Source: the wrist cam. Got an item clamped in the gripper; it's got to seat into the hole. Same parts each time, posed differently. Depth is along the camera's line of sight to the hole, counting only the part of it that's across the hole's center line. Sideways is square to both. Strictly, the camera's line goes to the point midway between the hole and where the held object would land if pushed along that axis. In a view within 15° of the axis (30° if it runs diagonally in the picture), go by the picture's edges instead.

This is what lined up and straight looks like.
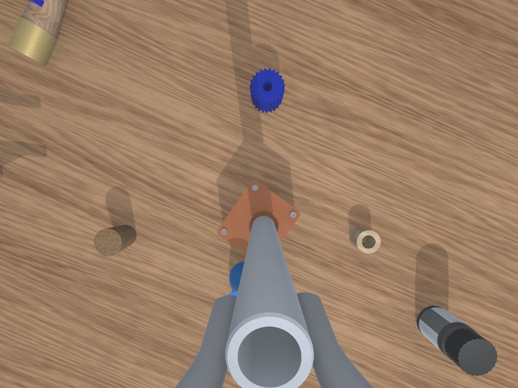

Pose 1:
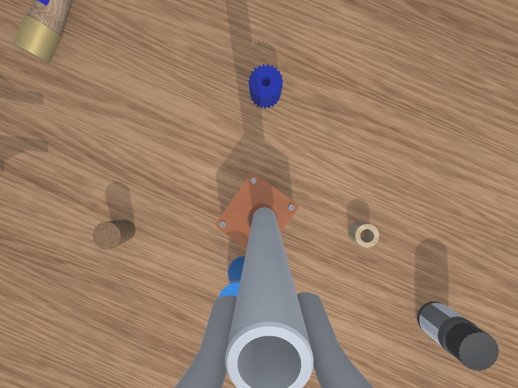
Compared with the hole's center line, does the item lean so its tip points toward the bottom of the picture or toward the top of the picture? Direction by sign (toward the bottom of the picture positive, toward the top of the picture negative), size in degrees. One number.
-5

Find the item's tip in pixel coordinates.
[264, 218]

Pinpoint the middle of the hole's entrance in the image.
[261, 218]

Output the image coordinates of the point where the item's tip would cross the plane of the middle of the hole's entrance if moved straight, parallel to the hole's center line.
[264, 217]

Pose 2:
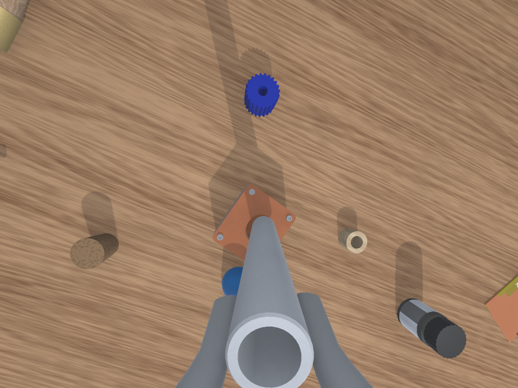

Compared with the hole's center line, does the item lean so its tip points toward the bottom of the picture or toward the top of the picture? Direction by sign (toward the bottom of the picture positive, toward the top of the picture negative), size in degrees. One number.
-1

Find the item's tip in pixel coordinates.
[263, 227]

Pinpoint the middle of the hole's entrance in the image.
[260, 229]

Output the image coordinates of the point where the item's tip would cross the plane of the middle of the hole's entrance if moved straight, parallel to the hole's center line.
[262, 225]

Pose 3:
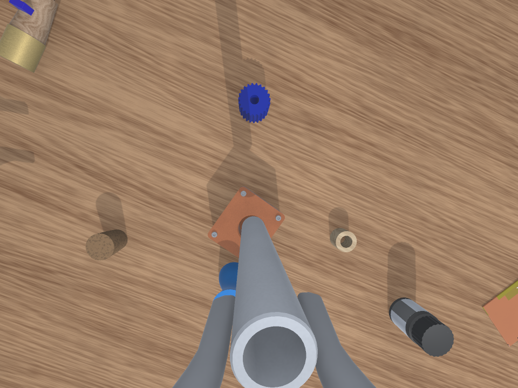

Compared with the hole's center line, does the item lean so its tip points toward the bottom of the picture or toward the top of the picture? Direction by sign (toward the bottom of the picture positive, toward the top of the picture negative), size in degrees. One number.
0

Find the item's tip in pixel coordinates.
[253, 227]

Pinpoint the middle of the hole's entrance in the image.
[251, 228]

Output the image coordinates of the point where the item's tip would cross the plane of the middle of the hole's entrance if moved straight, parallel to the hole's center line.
[252, 222]

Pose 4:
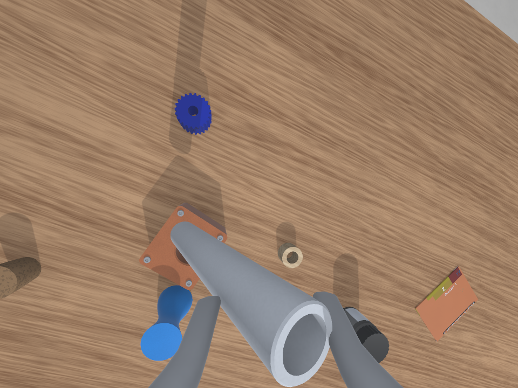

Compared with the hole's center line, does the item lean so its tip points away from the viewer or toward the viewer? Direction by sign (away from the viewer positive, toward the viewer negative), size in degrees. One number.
9

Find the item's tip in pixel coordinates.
[183, 234]

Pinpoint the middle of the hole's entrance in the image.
[190, 250]

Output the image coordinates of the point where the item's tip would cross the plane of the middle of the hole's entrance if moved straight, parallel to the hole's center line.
[187, 228]

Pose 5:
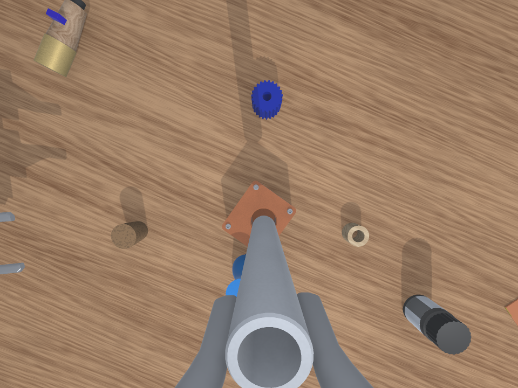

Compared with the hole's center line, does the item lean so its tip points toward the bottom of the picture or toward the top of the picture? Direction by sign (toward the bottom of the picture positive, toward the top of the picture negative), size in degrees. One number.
0

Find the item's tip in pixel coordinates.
[263, 227]

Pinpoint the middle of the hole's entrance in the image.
[263, 221]

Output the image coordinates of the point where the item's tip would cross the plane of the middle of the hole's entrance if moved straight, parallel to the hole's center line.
[263, 220]

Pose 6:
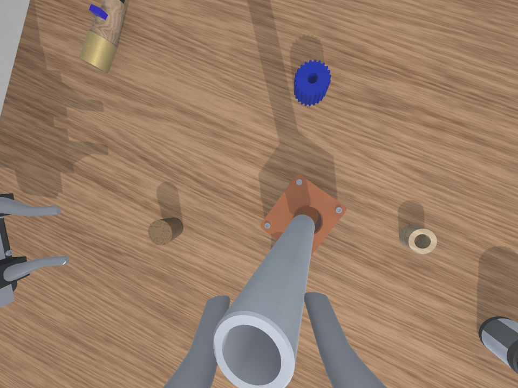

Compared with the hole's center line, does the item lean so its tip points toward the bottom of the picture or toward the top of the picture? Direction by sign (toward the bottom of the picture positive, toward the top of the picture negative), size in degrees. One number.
-1

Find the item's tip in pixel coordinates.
[302, 226]

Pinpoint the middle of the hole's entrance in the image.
[307, 220]

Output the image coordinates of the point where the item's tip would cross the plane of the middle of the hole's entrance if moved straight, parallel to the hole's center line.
[301, 223]

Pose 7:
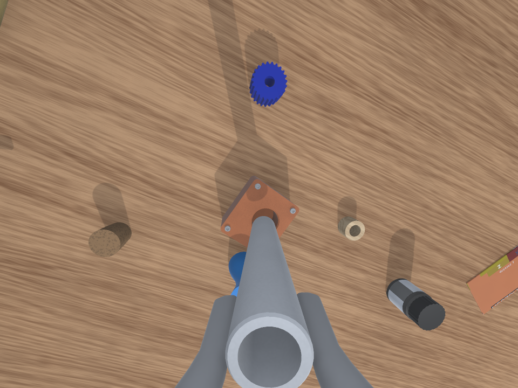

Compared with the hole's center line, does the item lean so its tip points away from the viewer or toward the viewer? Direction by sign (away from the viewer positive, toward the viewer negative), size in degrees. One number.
10

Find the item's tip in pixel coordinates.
[263, 227]

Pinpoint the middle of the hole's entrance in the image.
[265, 221]

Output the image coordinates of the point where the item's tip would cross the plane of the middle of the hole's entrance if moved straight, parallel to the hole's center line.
[260, 220]
